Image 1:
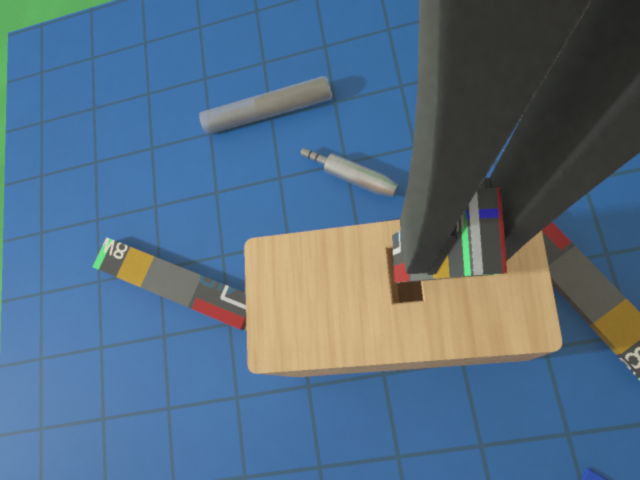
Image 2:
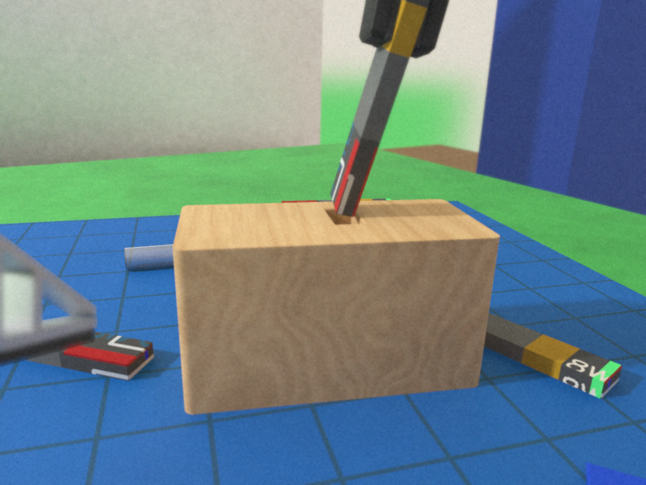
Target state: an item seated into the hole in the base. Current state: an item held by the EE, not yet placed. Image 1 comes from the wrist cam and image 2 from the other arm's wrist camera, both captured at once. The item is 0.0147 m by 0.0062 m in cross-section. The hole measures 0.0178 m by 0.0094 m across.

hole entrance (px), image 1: (404, 273)
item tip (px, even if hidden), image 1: (403, 258)
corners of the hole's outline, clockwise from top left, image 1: (387, 247), (416, 244), (423, 300), (392, 303)
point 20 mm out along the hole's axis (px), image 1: (400, 259)
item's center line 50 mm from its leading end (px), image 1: (443, 244)
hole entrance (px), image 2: (344, 215)
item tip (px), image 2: (341, 206)
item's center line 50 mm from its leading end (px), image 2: (391, 54)
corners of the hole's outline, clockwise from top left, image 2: (324, 208), (351, 207), (365, 223), (335, 224)
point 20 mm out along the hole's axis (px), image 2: (346, 154)
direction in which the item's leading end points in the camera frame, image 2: [-0.28, 0.85, 0.45]
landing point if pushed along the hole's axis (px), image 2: (341, 211)
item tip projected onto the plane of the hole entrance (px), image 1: (403, 259)
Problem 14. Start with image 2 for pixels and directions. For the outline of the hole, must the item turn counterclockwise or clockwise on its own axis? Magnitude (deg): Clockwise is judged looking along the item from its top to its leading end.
counterclockwise, 2°
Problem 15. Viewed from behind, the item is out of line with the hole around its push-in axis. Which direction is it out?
Clockwise
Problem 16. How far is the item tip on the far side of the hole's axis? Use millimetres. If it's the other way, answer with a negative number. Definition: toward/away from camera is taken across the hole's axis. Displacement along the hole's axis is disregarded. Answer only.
+4.3
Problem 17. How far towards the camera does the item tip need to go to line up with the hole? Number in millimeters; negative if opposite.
+4.3
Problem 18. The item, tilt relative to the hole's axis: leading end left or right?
left
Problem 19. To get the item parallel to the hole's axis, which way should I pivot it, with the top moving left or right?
left
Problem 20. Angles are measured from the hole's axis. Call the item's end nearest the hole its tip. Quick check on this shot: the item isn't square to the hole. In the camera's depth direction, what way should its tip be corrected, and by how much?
Toward the camera, 8°
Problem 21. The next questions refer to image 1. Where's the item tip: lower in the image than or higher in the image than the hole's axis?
higher
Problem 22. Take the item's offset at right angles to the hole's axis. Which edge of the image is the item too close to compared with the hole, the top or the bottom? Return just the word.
top
